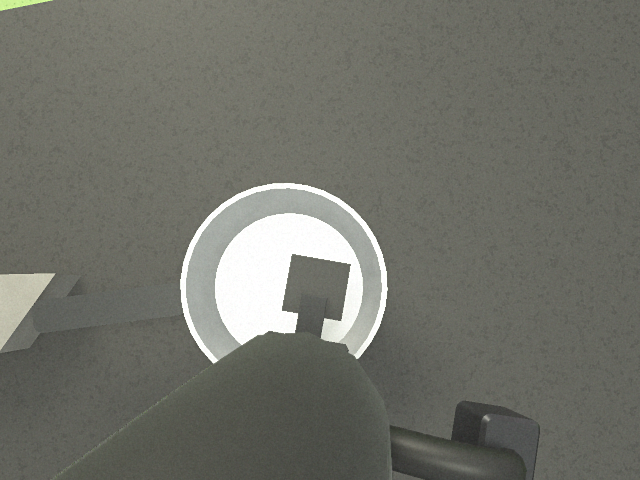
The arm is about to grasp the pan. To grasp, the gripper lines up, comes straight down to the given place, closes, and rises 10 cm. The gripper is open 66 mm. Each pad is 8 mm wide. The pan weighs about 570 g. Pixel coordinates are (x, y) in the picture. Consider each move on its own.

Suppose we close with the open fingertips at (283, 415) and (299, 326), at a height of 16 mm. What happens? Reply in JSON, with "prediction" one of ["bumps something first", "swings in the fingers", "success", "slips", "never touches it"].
{"prediction": "swings in the fingers"}

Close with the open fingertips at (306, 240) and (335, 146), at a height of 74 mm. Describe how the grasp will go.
The fingers miss it, and close on air.
